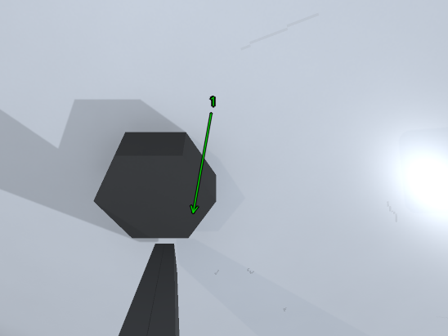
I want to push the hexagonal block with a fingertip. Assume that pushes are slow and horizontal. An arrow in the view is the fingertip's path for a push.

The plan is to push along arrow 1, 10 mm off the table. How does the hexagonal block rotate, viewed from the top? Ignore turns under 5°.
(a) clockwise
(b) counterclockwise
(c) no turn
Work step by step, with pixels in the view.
The push goes from (211, 113) to (193, 212).
In the view, it goes mostly down.
The center of mass is at (158, 187). Projected to the push's height, it's at (157, 191).
The push's line passes right of the center of mass.
Pushing down, right of the center of mass, turns it clockwise.
Answer: a
